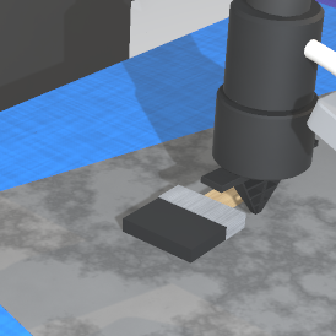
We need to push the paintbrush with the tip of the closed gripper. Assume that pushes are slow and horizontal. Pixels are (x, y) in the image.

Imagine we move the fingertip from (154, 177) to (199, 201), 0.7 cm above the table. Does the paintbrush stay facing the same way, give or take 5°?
Yes

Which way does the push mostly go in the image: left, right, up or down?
right
